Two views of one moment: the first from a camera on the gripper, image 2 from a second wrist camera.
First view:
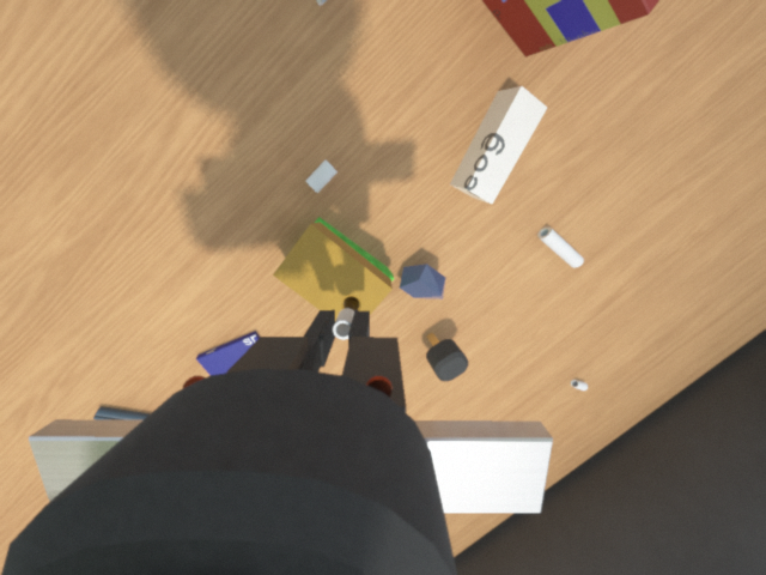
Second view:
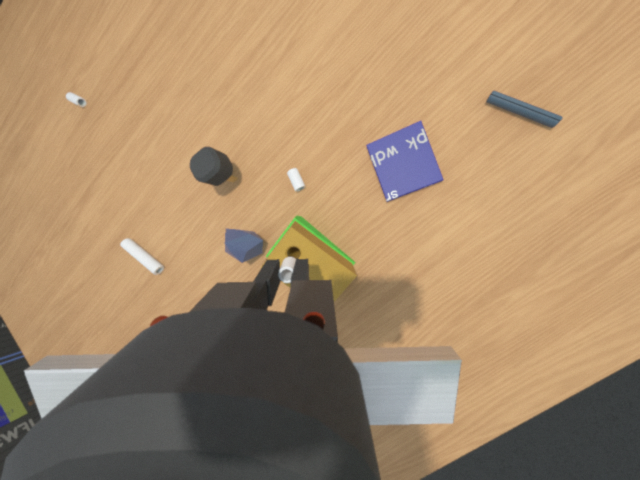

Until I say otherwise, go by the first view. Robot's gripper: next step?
It's lined up and straight, so guide it straight in.
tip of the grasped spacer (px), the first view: (347, 317)
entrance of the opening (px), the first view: (351, 304)
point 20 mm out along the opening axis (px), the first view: (347, 316)
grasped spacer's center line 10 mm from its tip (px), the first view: (344, 324)
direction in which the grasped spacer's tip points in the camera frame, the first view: [0.00, -0.25, 0.97]
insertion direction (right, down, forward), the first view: [-0.01, -0.25, 0.97]
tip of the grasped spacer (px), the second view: (290, 264)
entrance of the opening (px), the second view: (293, 253)
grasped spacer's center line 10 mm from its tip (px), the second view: (288, 270)
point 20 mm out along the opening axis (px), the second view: (290, 263)
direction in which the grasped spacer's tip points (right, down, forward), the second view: [0.00, -0.25, 0.97]
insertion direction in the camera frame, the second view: [0.00, -0.25, 0.97]
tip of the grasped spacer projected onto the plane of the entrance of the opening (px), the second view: (293, 253)
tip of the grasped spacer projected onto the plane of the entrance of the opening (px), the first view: (351, 304)
